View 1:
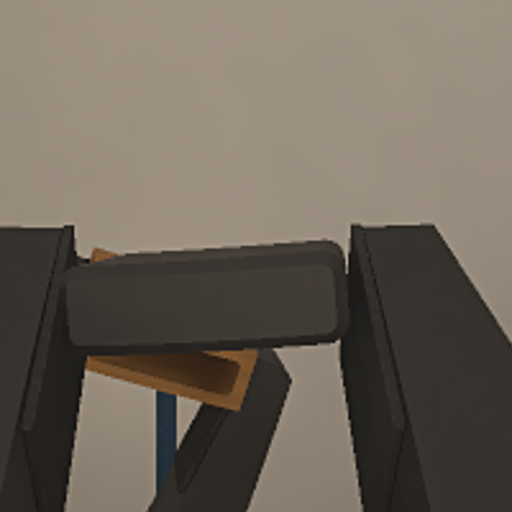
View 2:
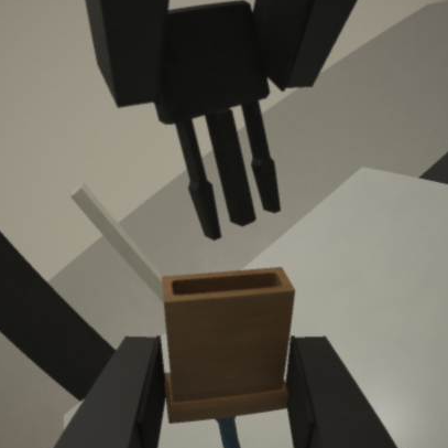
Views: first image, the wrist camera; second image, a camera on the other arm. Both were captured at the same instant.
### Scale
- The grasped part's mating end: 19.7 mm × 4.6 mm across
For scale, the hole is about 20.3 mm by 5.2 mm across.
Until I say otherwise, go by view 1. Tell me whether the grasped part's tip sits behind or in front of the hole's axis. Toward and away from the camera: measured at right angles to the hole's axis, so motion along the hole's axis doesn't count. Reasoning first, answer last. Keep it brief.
View 1: tip at (251, 266), hole at (163, 360)
View 2: tip at (243, 222), hole at (226, 283)
Let g be the gap along the axis, d the offset away from view 1's camera, and s the offset to the right in view 1
s ≈ 13.6 mm
In view 1 it looks -11.7 mm out along the axis: 0.31 g + 0.94 d - 0.16 s = -11.7
In view 2 it looks 13.2 mm out along the axis: 0.85 g - 0.42 d + 0.33 s = 13.2
Solving: g = 4.5 mm, d = -11.6 mm
Answer: In front

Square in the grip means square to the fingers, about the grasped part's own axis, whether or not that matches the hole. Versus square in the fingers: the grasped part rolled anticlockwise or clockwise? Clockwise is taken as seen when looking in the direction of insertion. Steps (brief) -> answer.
Across its tip, its midline runs from (250, 248) to (253, 284)
Square in the fingers, that would run from (251, 248) to (251, 284)
So it's rolled about 4° anticlockwise
Answer: Anticlockwise

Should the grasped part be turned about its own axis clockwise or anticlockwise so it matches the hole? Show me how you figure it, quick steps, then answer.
Across its tip, its midline runs from (250, 248) to (253, 284)
Matched to the hole, that would run from (257, 249) to (246, 283)
So it's rolled about 21° anticlockwise
Answer: Clockwise

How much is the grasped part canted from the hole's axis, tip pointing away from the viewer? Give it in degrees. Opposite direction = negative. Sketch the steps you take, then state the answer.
Tip at (251, 266)
30 mm back along its center line: (223, 288)
If it were straight, that would be at (282, 332)
The difference has a component of 52.0 px toward the viewer
At about 9.82 px/mm, that's 52.0 / 9.82 = 5.3 mm
Its rear end leans asin(5.3 / 30) = 10° that way, so its tip points away from the viewer
Answer: +10

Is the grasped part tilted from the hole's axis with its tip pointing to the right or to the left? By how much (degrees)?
Right, 9°

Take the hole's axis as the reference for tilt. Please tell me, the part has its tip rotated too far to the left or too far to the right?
Too far to the right.

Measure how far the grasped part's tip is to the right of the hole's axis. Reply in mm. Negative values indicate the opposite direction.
+13.6

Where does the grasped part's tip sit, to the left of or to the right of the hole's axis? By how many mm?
Right, 13.6 mm
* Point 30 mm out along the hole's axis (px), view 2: (229, 118)
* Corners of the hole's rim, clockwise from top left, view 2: (171, 280), (275, 271), (283, 286), (172, 295)
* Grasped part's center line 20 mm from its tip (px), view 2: (223, 133)
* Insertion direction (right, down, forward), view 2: [-0.01, 0.89, 0.46]
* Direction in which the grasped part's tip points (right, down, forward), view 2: [0.22, 0.89, 0.41]
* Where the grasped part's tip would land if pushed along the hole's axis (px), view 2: (243, 241)
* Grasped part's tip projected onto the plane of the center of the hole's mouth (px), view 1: (248, 258)
